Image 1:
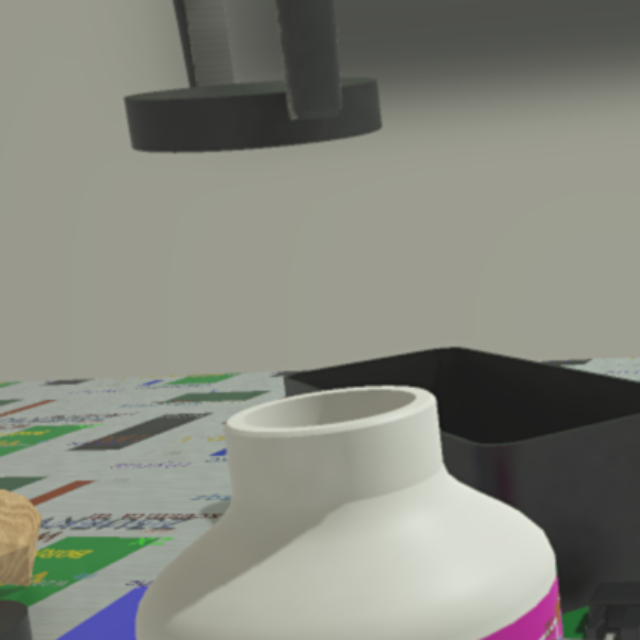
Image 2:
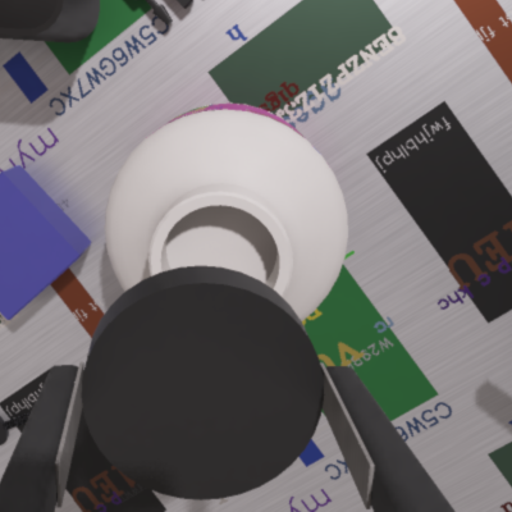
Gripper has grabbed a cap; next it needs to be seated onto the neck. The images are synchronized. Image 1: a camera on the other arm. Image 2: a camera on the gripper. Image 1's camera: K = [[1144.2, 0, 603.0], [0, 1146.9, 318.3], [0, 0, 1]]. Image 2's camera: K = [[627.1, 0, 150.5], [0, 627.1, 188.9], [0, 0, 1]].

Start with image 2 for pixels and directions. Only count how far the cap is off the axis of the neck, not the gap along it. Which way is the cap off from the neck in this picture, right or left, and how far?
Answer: Left, 2 mm

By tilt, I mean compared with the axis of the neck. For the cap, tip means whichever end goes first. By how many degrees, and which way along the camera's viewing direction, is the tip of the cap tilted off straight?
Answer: 2° toward the camera

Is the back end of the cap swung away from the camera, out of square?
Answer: Yes

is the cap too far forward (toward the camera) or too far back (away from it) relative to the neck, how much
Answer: too far back, 8 mm

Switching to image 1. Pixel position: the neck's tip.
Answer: (331, 407)

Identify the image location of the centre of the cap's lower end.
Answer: (260, 136)

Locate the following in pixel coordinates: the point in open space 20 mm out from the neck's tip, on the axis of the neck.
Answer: (320, 324)

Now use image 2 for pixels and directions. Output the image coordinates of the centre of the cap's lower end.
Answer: (199, 371)

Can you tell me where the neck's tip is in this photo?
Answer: (219, 263)

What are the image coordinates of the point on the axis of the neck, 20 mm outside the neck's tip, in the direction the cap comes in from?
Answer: (217, 282)

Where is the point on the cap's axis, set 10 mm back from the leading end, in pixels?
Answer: (202, 393)

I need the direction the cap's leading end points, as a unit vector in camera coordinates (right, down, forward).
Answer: [0.01, -0.24, 0.97]

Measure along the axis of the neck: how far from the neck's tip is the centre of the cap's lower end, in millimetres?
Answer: 65 mm

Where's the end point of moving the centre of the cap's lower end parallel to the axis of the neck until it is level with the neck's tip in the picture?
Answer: (211, 284)

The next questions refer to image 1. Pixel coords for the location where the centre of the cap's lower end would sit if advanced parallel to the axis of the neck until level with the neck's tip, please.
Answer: (295, 412)
